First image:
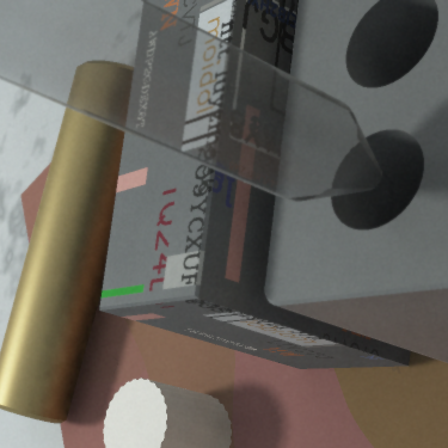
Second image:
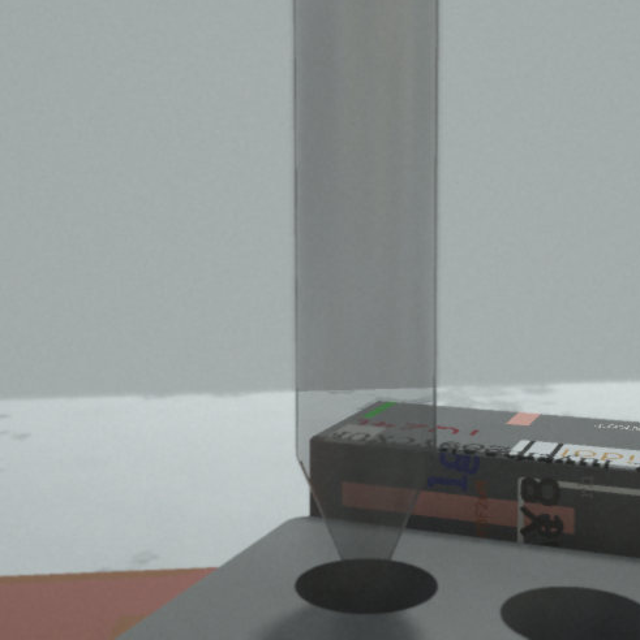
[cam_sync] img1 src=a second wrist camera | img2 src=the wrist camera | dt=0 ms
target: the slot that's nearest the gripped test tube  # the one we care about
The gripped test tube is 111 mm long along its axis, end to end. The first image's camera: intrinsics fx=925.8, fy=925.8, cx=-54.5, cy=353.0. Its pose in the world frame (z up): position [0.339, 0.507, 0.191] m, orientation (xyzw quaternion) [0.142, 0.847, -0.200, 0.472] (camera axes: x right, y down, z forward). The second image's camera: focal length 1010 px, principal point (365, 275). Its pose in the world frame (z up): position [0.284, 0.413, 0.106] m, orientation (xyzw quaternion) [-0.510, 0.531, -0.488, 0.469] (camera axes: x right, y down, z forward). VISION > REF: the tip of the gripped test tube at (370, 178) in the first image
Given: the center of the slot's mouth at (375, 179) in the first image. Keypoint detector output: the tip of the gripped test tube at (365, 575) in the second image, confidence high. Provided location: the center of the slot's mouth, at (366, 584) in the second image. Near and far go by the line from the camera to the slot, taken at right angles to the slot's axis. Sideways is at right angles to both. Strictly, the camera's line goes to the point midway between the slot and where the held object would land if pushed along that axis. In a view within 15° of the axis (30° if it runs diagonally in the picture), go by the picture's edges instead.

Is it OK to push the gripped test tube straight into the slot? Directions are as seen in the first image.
Yes. It's lined up and straight, so guide it straight in.
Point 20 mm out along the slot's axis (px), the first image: (298, 144)
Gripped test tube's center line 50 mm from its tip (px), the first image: (156, 78)
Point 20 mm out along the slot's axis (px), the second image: (366, 428)
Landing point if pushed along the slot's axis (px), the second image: (365, 584)
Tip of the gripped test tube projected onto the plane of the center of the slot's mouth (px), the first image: (375, 180)
